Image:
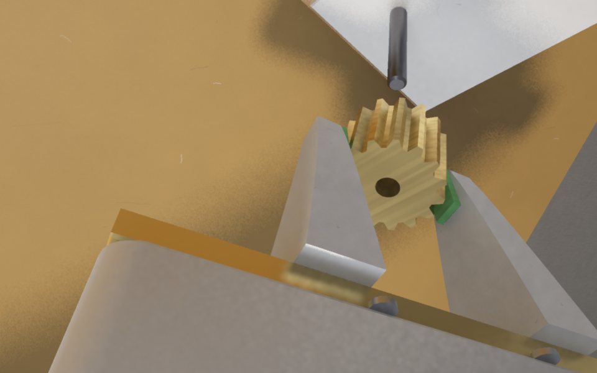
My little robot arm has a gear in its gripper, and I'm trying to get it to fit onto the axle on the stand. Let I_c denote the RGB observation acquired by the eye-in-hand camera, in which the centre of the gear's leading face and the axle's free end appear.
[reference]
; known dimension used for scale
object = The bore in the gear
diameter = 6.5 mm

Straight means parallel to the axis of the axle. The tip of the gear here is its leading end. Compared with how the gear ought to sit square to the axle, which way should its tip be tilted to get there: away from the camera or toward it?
Toward it
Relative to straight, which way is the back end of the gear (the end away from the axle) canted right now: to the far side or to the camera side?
Camera side
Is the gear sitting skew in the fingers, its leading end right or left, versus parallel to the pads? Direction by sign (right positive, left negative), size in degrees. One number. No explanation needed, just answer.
12
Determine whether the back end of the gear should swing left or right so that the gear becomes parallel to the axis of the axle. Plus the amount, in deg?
right, 4 deg
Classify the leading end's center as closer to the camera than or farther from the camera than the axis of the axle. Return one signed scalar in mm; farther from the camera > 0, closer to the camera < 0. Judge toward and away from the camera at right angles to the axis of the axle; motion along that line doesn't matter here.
0.5
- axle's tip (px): (396, 84)
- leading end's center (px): (394, 142)
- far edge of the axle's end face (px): (396, 90)
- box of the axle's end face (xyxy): [389, 79, 404, 90]
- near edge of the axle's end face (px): (397, 79)
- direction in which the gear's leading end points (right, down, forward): [0.23, -0.60, 0.77]
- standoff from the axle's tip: 24.0 mm
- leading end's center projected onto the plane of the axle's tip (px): (395, 86)
